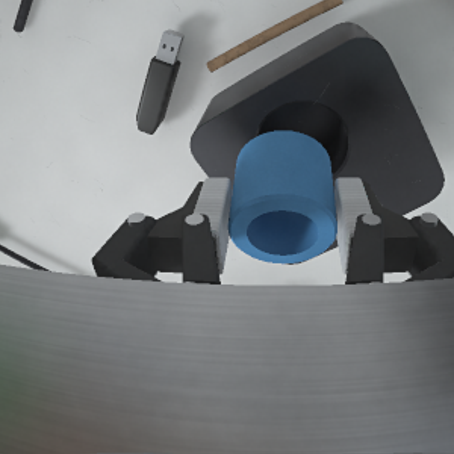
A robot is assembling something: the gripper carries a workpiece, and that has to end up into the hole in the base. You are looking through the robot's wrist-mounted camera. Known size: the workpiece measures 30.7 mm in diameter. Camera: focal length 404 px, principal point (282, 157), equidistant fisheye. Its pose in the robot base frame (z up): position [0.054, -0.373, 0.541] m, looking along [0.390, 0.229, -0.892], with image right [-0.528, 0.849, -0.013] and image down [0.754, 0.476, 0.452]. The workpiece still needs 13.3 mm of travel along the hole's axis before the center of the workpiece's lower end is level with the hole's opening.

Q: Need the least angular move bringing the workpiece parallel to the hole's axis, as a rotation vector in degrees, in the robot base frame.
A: [7, -12, 0]

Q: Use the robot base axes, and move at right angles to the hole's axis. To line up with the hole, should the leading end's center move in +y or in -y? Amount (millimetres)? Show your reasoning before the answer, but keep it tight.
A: Move right ≈ 6.7 mm, along [-0.56, 0.83, 0.00]
Move away from the camera ≈ -1.2 mm, along [0.83, 0.56, 0.00]
y: 6.7 × 0.83 + -1.2 × 0.56 = 4.9 mm
=> +y, 4.9 mm

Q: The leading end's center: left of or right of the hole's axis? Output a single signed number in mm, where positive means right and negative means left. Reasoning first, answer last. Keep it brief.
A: Leading end at (283, 168), hole at (302, 147)
Gap along the axis ≈ 13.3 mm
Pushed straight in, it lands at (284, 150)
Its miss has a component of 18.9 px left
Scale that way ≈ 2.83 px/mm
Offset = 18.9 / 2.83 = 6.7 mm
=> -6.7

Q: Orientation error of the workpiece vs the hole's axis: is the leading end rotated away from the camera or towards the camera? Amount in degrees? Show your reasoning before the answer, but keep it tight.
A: If it were straight, the workpiece would be seen about 28° from end-on
It's seen about 42° from end-on
Its rear end leans 42 - 28 = 14° away from the camera, so its leading end points towards the camera
=> towards, 14 deg

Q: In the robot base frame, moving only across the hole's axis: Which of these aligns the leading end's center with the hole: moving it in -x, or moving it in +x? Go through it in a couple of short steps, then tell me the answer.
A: Move right ≈ 6.7 mm, along [-0.56, 0.83, 0.00]
Move away from the camera ≈ -1.2 mm, along [0.83, 0.56, 0.00]
x: 6.7 × -0.56 + -1.2 × 0.83 = -4.7 mm
=> -x

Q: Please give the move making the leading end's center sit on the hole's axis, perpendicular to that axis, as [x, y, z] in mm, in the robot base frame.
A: [-4.7, 4.9, 0.0]

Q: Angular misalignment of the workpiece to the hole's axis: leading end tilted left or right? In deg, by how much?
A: 0 deg
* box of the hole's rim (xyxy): [256, 103, 348, 186]
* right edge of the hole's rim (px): (348, 146)
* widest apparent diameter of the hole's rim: 92 px
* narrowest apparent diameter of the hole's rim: 83 px
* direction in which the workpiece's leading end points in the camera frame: [0.01, -0.65, 0.76]
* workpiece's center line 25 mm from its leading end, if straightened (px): (282, 212)
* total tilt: 14 deg
